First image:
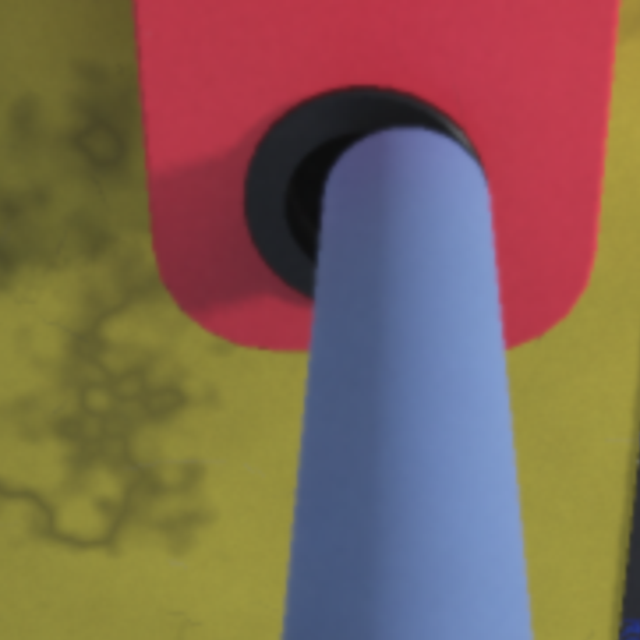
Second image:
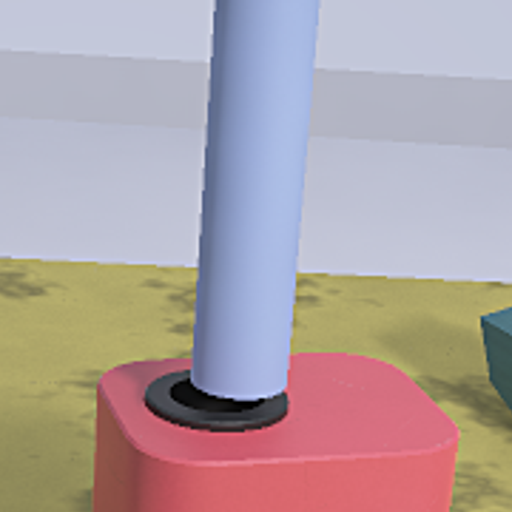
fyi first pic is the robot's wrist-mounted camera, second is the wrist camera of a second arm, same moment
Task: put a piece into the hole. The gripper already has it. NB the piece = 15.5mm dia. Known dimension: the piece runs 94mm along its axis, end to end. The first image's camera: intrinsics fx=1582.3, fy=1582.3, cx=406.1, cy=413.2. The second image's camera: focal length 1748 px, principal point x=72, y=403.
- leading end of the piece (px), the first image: x=406, y=205
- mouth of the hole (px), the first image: x=366, y=208
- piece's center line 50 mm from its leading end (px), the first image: x=406, y=539
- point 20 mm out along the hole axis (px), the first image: x=361, y=313
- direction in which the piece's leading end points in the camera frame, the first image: [0.00, -0.56, 0.83]
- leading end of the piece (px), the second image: x=238, y=381
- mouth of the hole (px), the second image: x=217, y=394
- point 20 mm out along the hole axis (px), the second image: x=225, y=278
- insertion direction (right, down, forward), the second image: [-0.03, 0.92, 0.38]
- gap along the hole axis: 3.8 mm
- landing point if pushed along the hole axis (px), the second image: x=236, y=402
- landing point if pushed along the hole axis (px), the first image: x=406, y=187
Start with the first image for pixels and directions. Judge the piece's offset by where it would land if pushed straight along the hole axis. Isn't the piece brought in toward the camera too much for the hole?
Yes
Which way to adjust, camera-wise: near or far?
Far.
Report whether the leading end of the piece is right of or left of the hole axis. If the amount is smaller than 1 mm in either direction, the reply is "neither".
right
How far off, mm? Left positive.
-3.8 mm
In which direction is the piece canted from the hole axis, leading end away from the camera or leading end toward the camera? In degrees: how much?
0°
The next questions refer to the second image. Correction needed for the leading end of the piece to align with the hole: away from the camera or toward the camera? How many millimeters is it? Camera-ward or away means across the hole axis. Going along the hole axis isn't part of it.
away, 3.0 mm
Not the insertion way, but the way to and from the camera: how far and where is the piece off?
3.0 mm too close to the camera
